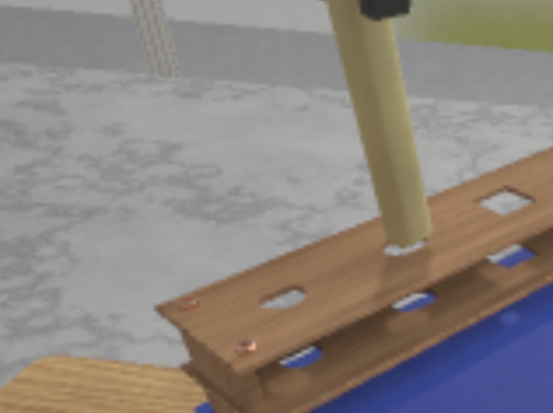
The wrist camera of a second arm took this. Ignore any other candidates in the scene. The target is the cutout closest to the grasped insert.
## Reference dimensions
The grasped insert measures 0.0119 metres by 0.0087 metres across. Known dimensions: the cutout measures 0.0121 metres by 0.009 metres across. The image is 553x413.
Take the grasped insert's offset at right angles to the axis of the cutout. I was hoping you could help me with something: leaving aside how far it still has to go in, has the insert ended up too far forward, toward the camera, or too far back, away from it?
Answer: forward
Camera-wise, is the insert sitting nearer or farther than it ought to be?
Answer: nearer
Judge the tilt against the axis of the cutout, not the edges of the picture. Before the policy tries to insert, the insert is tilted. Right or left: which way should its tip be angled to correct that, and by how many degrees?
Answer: Left, 2 degrees
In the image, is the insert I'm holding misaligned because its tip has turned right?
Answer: Yes
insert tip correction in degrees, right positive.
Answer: -2
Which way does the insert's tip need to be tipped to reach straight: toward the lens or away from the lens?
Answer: Toward the lens, by 13°.
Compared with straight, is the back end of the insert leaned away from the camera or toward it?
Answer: Toward the camera
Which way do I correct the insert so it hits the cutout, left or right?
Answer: left
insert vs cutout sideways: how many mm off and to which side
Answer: 2 mm, right
